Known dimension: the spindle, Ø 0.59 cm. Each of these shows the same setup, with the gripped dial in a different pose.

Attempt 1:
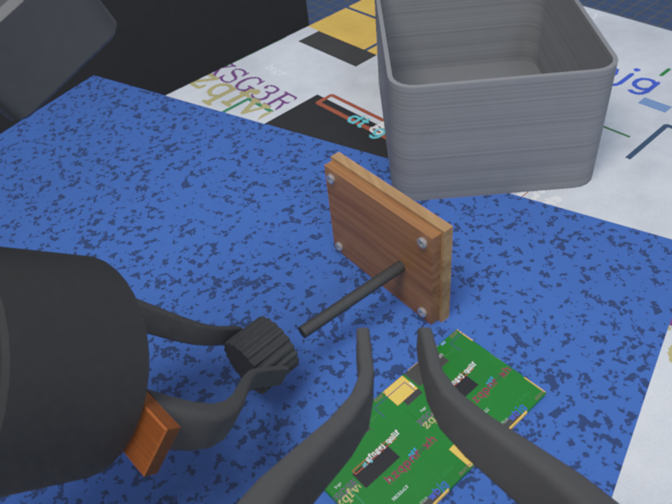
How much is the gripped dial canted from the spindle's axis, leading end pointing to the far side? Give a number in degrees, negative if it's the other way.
4
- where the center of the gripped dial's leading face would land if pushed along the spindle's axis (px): (296, 329)
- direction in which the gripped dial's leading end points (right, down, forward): [0.71, -0.53, 0.48]

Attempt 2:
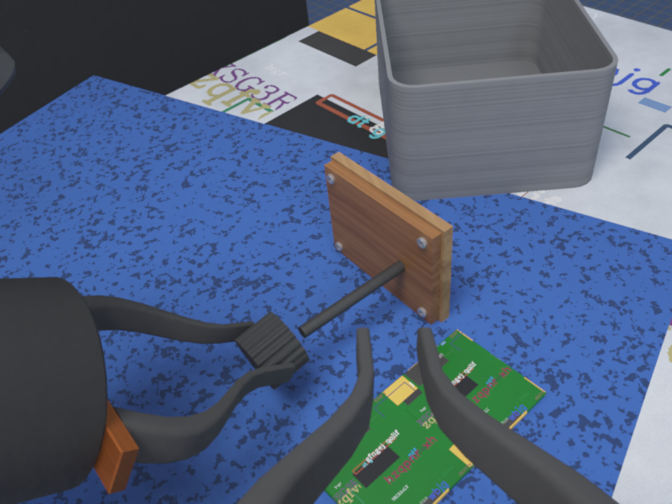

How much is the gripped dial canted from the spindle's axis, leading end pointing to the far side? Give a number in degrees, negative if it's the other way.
-8
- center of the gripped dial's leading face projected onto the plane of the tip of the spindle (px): (300, 329)
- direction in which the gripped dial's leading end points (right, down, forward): [0.75, -0.60, 0.28]

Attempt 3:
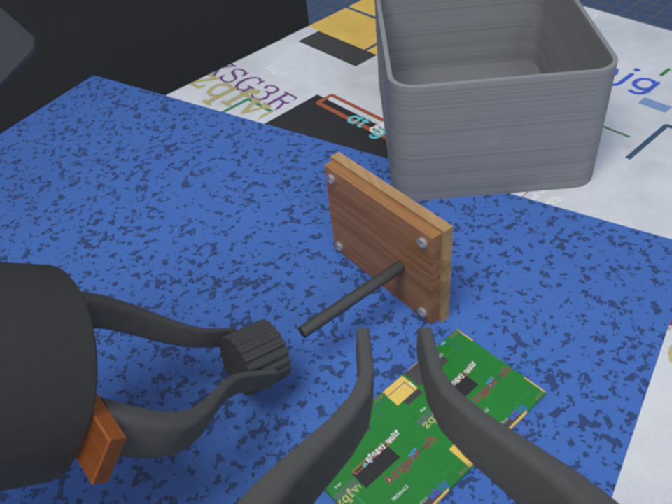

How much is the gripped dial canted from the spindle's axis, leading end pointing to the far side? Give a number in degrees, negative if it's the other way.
8
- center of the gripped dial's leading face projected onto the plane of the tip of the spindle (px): (297, 331)
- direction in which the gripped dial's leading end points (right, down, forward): [0.79, -0.33, 0.52]

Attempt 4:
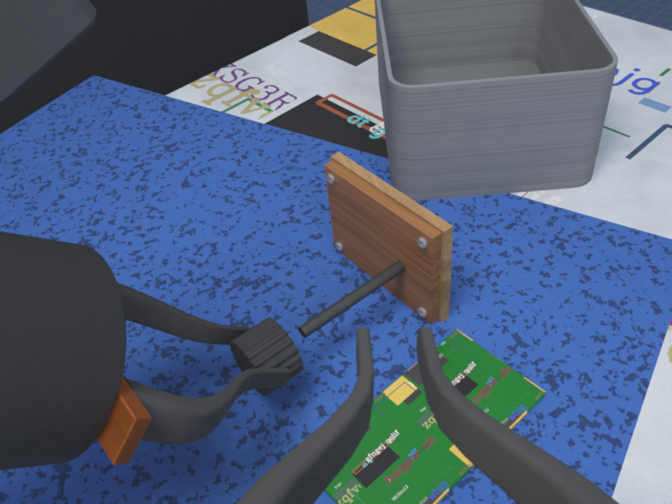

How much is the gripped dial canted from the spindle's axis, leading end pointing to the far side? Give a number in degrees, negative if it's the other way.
0
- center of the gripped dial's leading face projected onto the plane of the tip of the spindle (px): (301, 332)
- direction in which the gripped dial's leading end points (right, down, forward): [0.77, -0.48, 0.41]

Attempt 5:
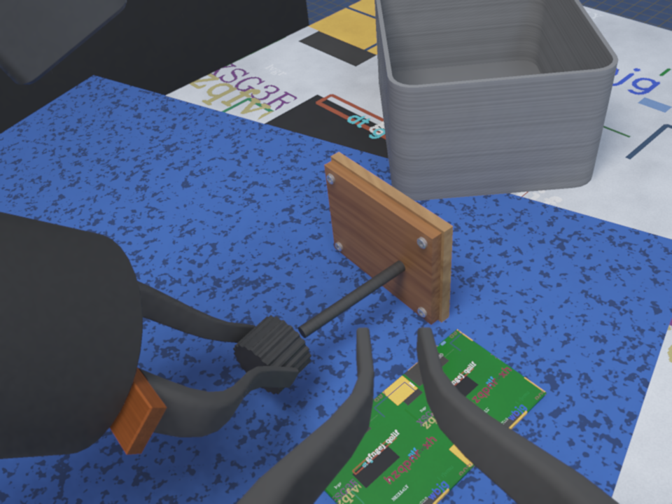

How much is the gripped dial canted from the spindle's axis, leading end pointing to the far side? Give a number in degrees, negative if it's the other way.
7
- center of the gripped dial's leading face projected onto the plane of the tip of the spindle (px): (301, 330)
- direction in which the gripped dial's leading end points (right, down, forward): [0.63, -0.58, 0.52]

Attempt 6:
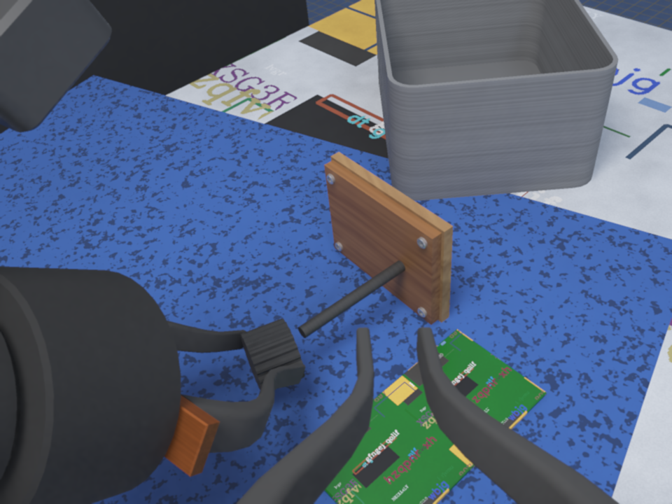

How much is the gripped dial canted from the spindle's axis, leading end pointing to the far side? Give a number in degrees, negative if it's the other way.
-8
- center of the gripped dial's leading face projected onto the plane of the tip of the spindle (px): (305, 339)
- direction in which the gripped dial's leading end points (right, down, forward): [0.91, -0.33, 0.25]
